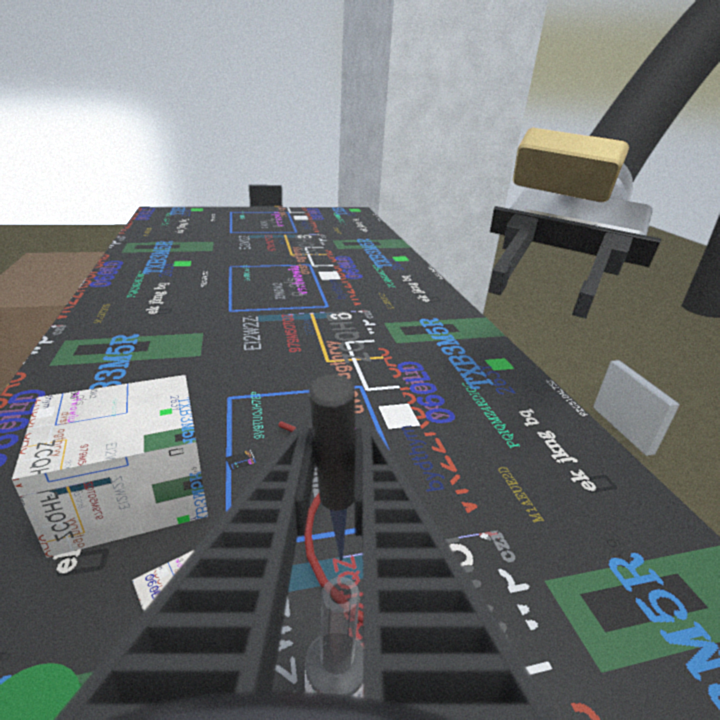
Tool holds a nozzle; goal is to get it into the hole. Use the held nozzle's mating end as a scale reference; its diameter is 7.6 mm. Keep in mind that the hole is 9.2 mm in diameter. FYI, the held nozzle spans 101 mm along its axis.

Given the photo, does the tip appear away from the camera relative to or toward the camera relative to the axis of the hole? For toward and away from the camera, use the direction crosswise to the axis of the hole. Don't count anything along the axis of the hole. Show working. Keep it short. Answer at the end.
Tip at (341,559), hole at (340,593)
Gap along the axis ≈ 7.7 mm
Pushed straight in, it lands at (340,570)
Its miss has a component of 22.7 px away from the camera
Scale that way ≈ 2.18 px/mm
Offset = 22.7 / 2.18 = 10.4 mm
Final answer: Away

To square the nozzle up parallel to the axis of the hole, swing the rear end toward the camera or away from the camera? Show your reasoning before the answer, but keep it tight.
If it were straight, the nozzle would be seen about 36° from end-on
It's seen about 27° from end-on
Its rear end leans 36 - 27 = 9° toward the camera, so its tip points away from the camera
Final answer: Away

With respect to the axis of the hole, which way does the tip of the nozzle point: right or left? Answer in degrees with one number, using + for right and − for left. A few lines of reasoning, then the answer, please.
Tip at (341,559)
50 mm back along its center line: (337,490)
If it were straight, that would be at (345,472)
The difference has a component of 7.1 px left
At about 2.77 px/mm, that's 7.1 / 2.77 = 2.6 mm
Its rear end leans asin(2.6 / 50) = 3° that way, so its tip points right
Final answer: 3
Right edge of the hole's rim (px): (351,594)
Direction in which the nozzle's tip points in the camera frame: [0.00, 0.76, 0.65]
